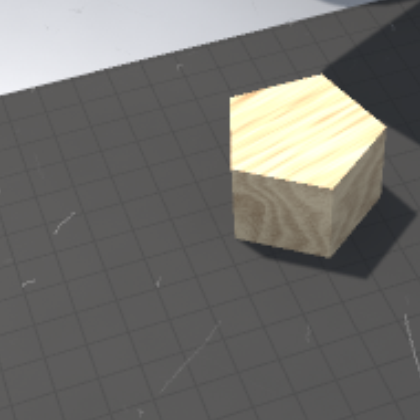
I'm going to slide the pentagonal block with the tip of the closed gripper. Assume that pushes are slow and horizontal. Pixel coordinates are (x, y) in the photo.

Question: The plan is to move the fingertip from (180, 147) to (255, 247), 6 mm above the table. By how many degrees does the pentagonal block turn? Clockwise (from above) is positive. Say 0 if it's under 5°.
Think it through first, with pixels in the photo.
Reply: In the photo, it goes mostly down.
The center of mass is at (300, 166). Projected to the push's height, it's at (299, 186).
The push's line passes left of the center of mass.
Pushing down, left of the center of mass, turns it counterclockwise.
Answer: -24
